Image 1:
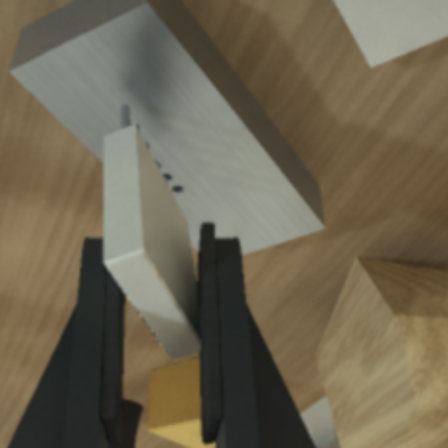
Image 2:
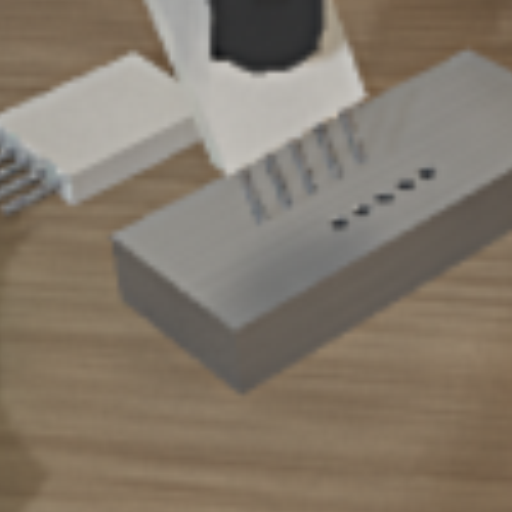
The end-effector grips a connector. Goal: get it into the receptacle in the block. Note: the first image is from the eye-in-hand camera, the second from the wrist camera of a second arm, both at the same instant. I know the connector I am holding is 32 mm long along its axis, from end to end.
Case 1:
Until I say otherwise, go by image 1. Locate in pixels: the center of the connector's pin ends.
(144,145)

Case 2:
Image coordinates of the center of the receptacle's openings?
(154,166)

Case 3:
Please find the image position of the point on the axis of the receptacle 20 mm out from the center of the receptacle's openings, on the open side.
(148,275)

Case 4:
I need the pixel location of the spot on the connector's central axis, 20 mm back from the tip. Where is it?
(152,237)

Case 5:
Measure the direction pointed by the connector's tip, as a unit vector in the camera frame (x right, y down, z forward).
[-0.07, -0.49, 0.87]

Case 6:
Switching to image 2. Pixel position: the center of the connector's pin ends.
(312,190)

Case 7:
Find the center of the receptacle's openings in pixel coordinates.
(384,196)

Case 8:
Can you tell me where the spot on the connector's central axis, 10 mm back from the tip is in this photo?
(285,119)

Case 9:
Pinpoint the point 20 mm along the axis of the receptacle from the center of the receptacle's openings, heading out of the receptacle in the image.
(378,52)

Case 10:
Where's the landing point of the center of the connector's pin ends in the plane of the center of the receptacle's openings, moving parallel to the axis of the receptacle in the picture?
(314,212)

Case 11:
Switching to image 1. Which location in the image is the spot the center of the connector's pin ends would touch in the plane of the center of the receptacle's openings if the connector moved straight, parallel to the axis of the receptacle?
(145,129)

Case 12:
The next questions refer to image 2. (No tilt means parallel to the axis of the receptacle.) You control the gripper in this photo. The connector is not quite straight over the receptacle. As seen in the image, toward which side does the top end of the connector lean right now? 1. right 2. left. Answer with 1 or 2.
2

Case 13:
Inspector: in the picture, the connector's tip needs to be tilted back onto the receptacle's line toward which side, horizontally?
Left

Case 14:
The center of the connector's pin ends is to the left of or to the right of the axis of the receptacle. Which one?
Left

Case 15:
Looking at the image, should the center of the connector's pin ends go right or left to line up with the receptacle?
Right

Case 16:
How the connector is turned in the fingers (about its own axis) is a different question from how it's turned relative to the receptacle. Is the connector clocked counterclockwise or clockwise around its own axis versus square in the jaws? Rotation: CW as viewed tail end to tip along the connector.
Counterclockwise

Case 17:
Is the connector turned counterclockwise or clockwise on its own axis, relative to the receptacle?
Clockwise

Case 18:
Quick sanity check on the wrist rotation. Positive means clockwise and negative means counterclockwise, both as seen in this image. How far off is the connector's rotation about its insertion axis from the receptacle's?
10°

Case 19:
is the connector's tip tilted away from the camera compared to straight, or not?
no

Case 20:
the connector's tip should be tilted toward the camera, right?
no

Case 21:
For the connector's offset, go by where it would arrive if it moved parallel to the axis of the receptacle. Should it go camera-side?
No.

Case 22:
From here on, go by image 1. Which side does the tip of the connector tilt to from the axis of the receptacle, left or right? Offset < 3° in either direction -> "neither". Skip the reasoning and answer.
Left

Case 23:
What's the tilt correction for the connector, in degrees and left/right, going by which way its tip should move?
5° right
